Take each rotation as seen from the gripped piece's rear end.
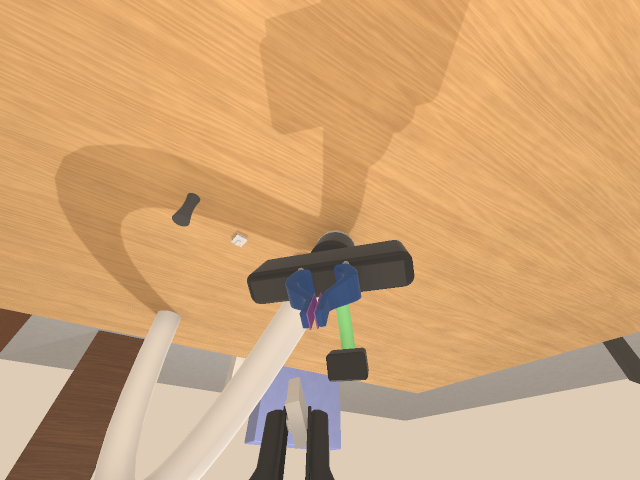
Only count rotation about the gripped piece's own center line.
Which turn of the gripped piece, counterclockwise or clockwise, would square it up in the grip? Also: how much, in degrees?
13° clockwise

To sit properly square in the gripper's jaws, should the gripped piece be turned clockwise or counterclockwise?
clockwise
